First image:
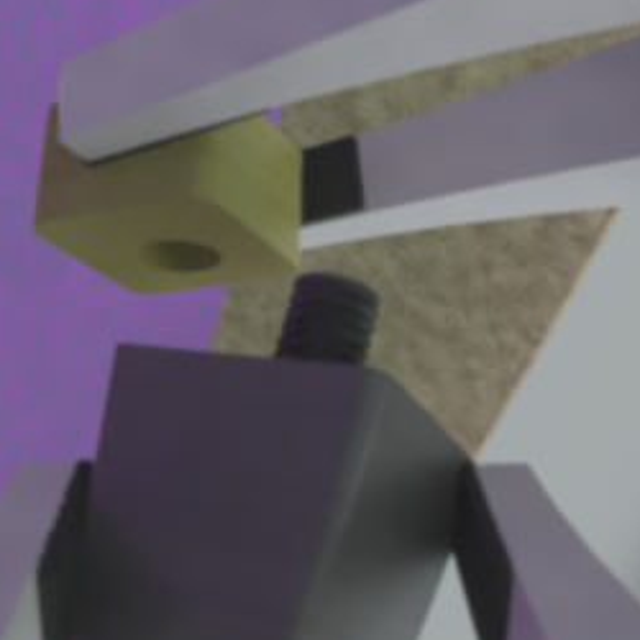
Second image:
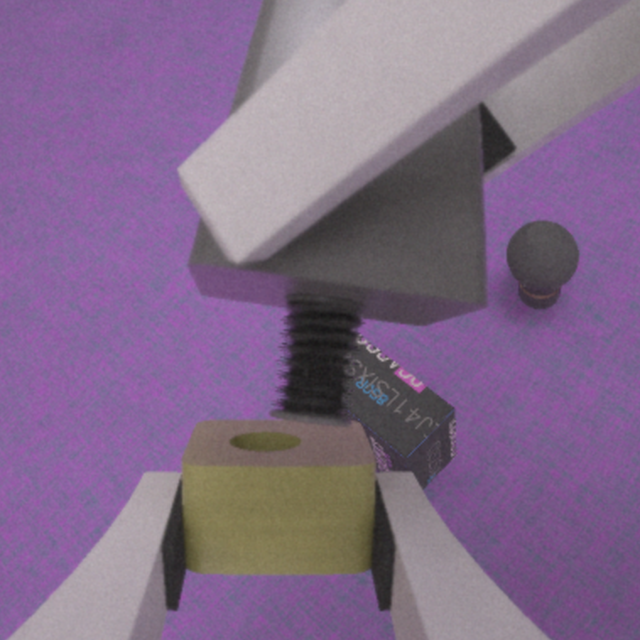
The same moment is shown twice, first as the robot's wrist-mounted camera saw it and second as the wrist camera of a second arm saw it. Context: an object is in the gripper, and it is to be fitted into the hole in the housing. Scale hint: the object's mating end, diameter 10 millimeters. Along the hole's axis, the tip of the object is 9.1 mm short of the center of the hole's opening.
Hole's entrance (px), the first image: [178, 256]
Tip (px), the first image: [338, 290]
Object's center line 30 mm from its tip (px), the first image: [264, 559]
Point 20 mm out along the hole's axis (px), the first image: [169, 415]
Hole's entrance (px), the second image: [265, 441]
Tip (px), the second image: [309, 421]
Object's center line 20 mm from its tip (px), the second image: [332, 250]
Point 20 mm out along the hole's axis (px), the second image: [265, 306]
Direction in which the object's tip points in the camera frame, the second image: [-0.13, 0.98, -0.12]
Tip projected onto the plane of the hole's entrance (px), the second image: [309, 495]
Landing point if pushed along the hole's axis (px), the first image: [339, 212]
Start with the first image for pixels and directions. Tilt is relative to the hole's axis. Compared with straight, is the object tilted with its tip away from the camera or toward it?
It's tilted with its tip away from the camera.
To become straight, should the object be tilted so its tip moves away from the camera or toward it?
It should be tilted so its tip moves toward the camera.
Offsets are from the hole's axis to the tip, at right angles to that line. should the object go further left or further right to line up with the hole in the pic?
further left
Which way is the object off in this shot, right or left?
It's off to the right.
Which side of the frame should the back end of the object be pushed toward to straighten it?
Right
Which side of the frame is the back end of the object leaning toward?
Left
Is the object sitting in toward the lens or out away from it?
in
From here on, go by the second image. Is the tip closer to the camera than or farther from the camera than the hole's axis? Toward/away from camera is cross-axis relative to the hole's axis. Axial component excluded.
Closer
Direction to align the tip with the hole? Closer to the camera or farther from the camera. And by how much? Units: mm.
Farther, 23.5 mm
